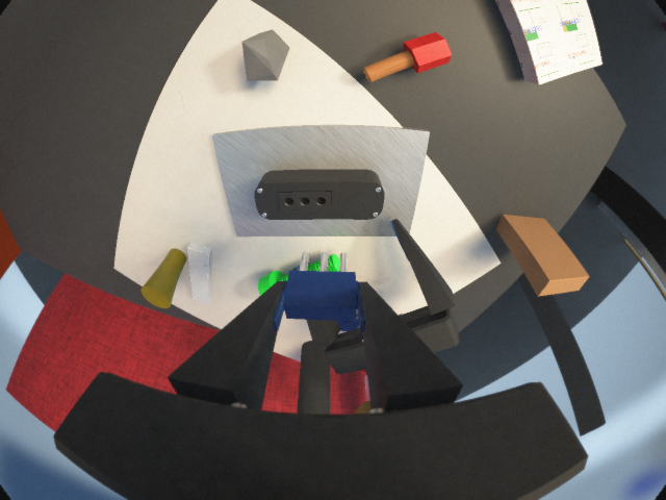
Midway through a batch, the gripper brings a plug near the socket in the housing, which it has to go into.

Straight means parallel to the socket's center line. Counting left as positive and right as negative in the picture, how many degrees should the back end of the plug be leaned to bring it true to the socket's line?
-2°
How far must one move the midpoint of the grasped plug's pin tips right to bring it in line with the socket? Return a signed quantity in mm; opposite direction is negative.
-17
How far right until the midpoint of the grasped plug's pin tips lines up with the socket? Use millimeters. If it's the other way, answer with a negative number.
-17
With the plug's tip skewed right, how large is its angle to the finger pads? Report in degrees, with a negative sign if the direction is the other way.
+2
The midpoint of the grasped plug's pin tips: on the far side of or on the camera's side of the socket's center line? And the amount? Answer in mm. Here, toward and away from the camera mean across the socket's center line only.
10 mm to the far side
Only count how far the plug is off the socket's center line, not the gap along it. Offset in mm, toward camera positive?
-10 mm
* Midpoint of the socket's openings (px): (304,201)
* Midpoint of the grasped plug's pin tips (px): (324,254)
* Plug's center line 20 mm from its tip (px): (322,278)
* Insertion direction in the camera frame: [0.00, -0.67, 0.74]
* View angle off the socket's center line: 32 degrees
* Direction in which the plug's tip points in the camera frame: [0.03, -0.67, 0.74]
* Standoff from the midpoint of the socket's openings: 44 mm
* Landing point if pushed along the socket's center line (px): (325,215)
